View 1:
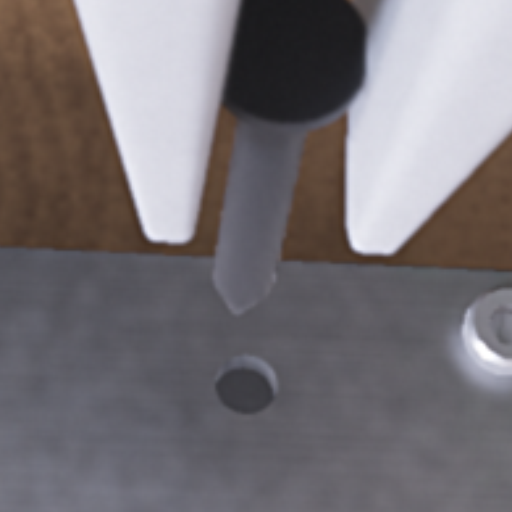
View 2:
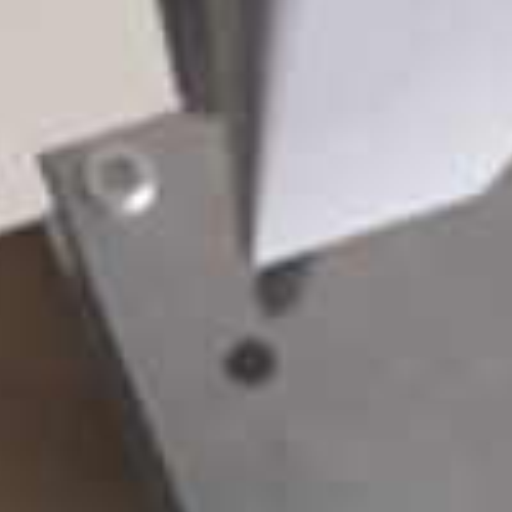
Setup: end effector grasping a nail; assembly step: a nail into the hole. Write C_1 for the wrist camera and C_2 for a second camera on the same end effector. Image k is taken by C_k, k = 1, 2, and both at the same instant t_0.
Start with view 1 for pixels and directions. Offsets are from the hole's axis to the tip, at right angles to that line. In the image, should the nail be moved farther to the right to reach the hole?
Yes
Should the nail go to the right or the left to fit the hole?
It should go to the right.
